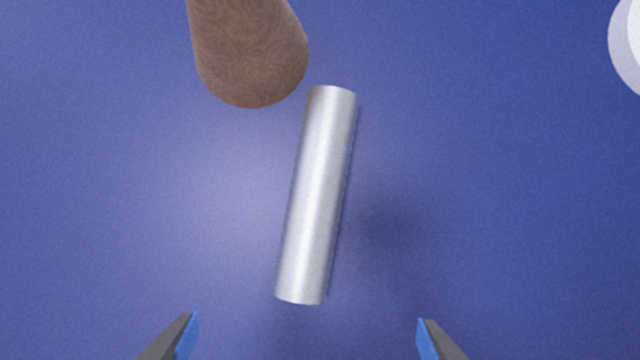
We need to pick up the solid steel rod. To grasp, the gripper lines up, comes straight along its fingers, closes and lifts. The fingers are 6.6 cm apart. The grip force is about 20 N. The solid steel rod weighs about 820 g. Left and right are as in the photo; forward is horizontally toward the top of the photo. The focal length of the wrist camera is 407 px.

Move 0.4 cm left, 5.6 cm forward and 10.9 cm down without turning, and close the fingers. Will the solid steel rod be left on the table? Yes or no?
Yes
